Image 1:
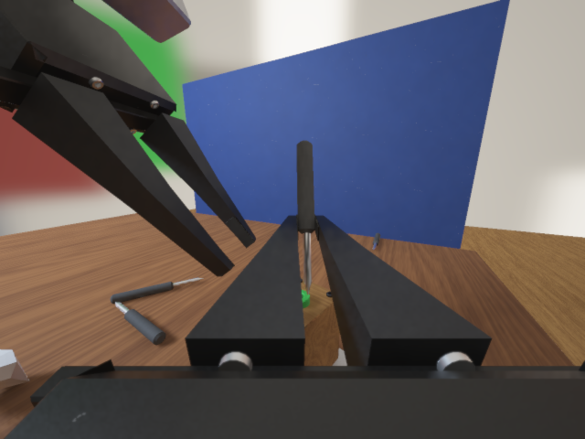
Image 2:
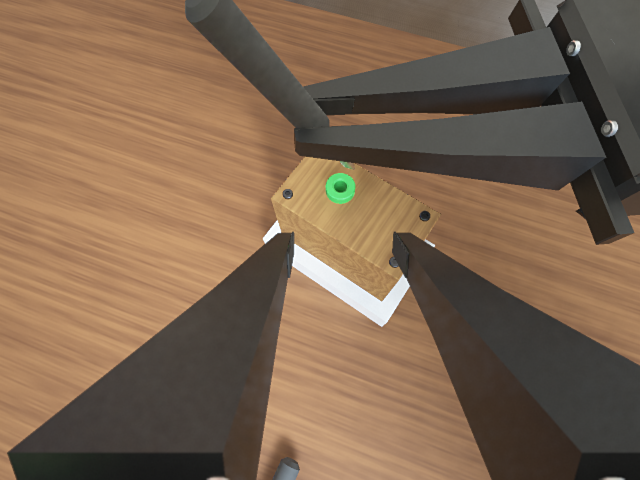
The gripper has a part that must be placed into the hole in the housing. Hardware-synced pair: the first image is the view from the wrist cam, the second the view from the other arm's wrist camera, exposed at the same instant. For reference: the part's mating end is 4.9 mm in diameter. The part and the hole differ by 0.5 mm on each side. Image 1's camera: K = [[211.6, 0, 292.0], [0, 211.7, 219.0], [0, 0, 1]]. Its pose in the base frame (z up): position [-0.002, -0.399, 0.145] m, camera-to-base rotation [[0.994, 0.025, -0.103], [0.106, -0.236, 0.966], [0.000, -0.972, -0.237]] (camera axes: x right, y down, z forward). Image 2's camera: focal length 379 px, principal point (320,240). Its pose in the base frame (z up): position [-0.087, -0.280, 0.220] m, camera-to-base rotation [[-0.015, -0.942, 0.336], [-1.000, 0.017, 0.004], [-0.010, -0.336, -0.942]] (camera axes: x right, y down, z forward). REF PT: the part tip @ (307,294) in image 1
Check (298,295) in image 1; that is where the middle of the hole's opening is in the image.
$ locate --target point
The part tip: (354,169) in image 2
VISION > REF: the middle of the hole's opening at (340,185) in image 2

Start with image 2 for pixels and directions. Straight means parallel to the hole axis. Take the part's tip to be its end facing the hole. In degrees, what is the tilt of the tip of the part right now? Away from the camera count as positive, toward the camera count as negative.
+7.4°
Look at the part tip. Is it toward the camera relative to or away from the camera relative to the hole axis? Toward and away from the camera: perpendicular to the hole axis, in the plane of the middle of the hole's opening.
away
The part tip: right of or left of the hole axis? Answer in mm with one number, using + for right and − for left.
5.1
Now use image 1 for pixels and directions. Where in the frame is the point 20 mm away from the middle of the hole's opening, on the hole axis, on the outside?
(299,263)
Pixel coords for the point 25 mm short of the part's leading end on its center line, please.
(306,249)
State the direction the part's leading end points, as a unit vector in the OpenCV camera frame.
[0.01, 0.98, -0.21]
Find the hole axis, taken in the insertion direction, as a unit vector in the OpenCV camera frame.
[0.00, 0.97, 0.24]
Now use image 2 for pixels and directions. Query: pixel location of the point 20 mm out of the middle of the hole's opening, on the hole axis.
(342,161)
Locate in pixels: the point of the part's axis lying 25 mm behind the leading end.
(329,142)
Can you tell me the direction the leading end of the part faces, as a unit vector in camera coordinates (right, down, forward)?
[0.44, 0.24, 0.86]
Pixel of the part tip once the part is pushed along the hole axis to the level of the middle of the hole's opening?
(353,174)
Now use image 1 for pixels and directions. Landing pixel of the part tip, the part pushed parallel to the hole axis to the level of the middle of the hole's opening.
(307,301)
